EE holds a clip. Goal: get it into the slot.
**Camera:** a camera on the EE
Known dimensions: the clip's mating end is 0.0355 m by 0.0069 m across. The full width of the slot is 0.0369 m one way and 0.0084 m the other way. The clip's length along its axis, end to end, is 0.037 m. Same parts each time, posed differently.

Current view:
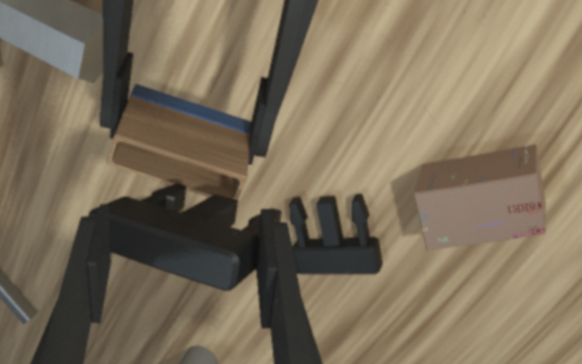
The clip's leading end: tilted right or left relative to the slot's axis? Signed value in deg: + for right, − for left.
23.8
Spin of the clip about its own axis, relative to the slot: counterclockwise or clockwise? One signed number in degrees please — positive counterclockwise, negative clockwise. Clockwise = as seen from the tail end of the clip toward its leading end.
16.4
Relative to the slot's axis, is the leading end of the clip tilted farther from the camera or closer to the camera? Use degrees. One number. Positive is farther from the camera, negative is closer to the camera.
17.2

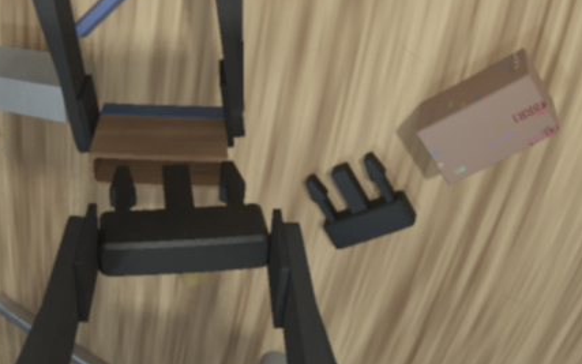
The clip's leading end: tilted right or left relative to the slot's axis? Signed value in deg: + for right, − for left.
-5.5
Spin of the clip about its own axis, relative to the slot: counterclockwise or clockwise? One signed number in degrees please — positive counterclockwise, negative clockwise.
2.0
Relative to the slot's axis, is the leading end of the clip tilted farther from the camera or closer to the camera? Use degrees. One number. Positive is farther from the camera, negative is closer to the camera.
1.7

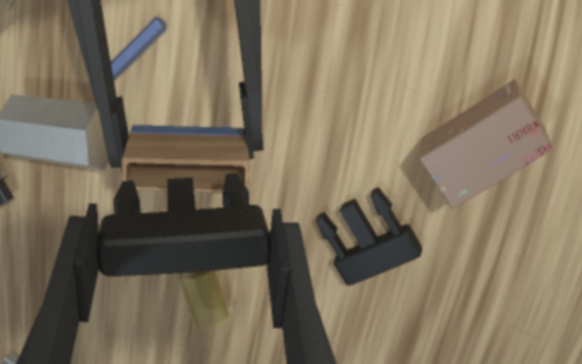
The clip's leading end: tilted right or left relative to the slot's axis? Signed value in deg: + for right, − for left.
-2.9
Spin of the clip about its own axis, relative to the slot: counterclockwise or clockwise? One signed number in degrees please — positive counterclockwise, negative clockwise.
5.0
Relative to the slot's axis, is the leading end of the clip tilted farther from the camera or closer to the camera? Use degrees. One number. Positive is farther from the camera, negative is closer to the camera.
0.2

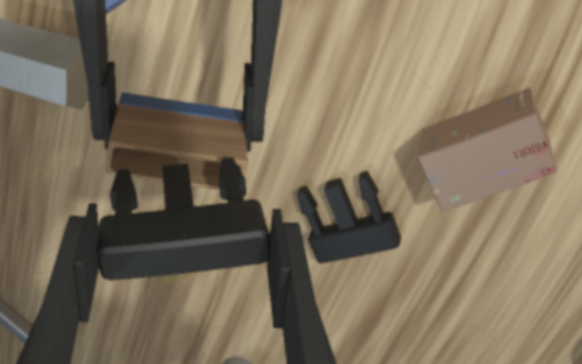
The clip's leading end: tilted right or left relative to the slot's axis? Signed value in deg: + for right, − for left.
-5.1
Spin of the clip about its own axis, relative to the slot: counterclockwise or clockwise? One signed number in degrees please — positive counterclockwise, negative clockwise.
14.2
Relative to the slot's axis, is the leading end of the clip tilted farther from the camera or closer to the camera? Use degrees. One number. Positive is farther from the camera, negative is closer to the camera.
1.5
